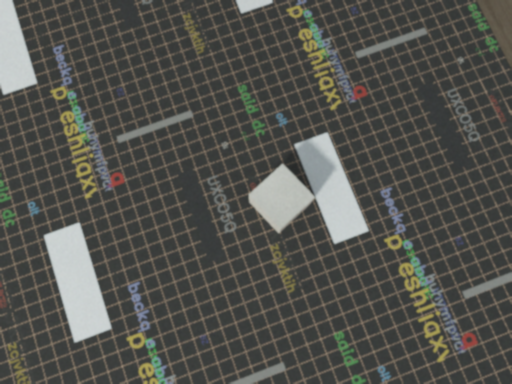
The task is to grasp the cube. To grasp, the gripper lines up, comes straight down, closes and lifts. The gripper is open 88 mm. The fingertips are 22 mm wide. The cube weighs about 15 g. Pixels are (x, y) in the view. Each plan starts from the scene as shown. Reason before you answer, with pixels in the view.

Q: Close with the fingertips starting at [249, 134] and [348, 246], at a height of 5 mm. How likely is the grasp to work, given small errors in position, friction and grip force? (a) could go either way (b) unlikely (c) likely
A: Way in: clear.
The fingers overlap it by 21 mm from their tips.
Width at the pads: 24 mm
Once gripped, the pads press on it head-on.
Weight: about 15 g
Center of mass: [280, 199], 10 mm horizontally from the middle of where it's gripped
The pads can hold that.
Answer: c

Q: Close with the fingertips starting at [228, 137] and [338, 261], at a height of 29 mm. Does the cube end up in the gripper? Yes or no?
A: Way in: clear.
Between the pads: nothing. They close 4 mm short of it.
Answer: No

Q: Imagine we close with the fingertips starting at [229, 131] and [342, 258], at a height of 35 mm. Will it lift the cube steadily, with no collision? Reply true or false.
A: Way in: clear.
Between the pads: nothing. They close 10 mm short of it.
Answer: false
